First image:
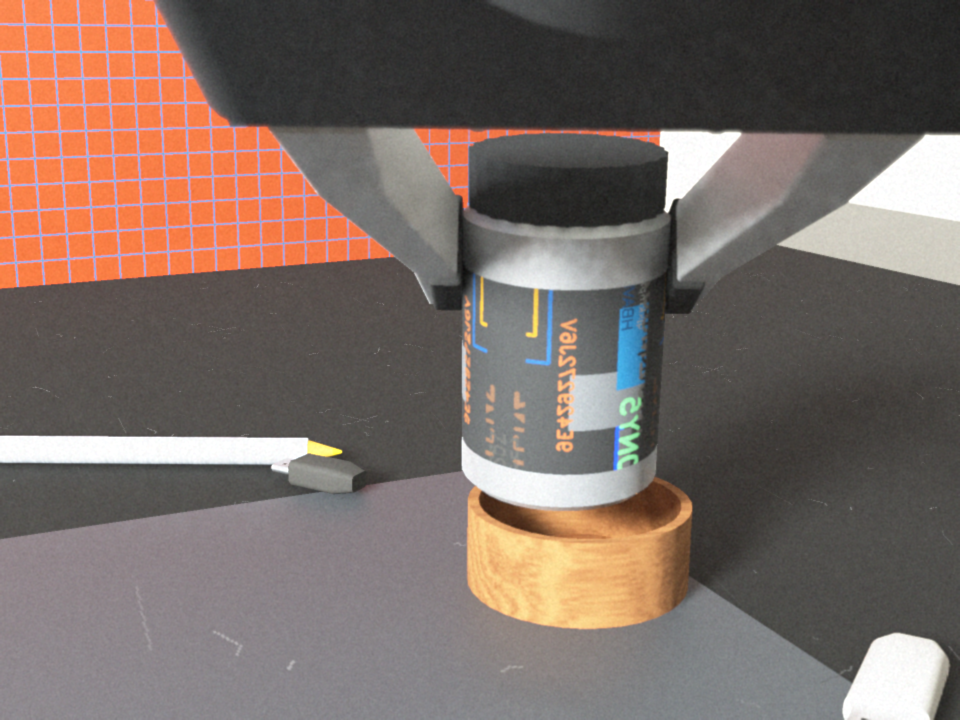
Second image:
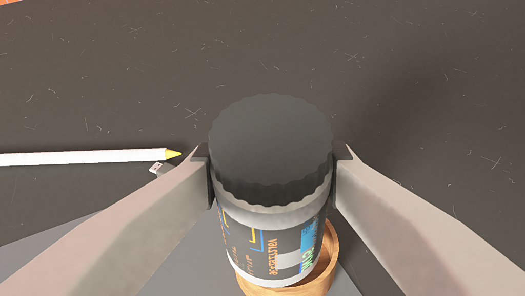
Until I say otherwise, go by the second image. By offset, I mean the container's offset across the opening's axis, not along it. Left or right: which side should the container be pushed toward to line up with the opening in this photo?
right

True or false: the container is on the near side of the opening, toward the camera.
True

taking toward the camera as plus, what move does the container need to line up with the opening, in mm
-7 mm

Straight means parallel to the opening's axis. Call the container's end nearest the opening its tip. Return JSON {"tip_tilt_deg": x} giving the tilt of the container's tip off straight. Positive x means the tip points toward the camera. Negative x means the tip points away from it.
{"tip_tilt_deg": -5}

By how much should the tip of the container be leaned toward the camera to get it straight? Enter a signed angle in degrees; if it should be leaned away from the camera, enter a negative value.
5°
